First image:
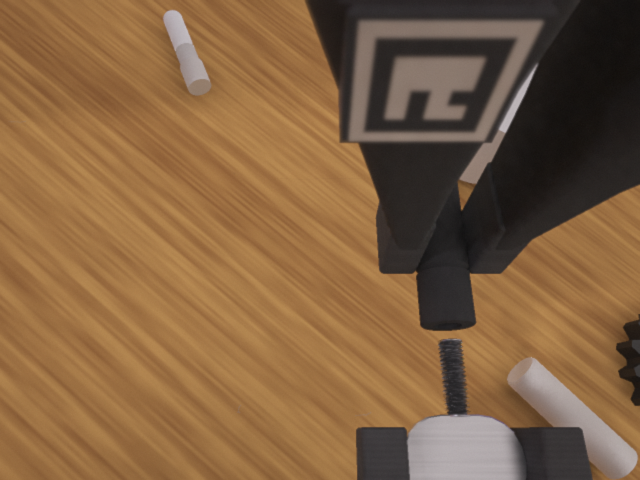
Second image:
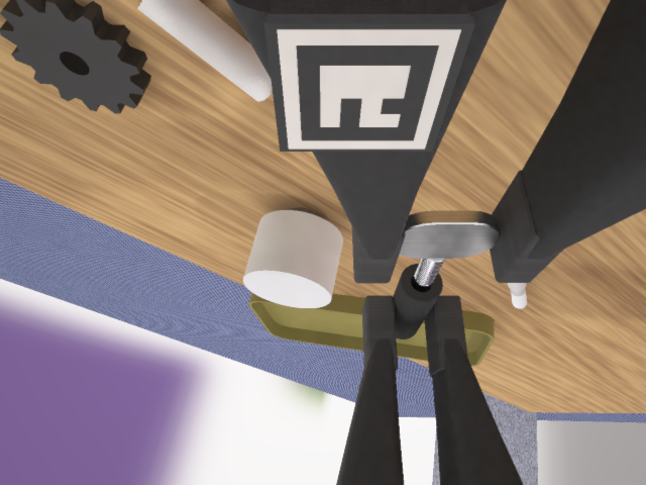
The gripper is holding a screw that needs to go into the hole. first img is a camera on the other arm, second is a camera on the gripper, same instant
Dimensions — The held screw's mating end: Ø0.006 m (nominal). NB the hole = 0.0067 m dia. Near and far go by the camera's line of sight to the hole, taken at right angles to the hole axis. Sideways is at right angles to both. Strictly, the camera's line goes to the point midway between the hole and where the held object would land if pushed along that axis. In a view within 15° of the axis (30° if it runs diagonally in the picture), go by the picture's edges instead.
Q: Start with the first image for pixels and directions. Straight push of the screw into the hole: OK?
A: Yes. It's lined up and straight, so slide it straight in.
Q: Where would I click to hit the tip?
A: (449, 340)
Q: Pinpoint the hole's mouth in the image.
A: (448, 325)
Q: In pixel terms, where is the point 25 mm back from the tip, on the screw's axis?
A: (462, 455)
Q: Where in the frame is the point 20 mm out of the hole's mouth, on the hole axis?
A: (457, 414)
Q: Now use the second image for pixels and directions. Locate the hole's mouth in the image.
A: (421, 282)
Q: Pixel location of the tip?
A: (423, 277)
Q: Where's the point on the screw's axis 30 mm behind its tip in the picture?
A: (448, 228)
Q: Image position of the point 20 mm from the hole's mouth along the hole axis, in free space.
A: (435, 253)
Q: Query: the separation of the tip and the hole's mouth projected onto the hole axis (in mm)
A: 4 mm
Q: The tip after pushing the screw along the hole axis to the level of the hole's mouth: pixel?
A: (421, 282)
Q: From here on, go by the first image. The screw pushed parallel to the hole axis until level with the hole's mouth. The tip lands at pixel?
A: (448, 325)
